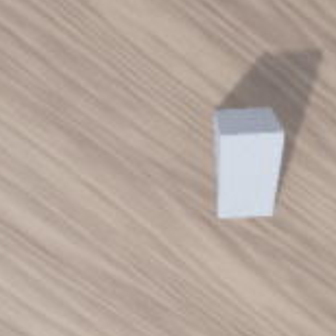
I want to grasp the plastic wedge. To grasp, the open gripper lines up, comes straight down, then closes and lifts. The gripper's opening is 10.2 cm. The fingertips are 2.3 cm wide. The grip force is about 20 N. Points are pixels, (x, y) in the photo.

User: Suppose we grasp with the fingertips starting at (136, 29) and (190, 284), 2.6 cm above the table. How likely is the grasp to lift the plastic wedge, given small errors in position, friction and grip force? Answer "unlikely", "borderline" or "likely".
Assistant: unlikely
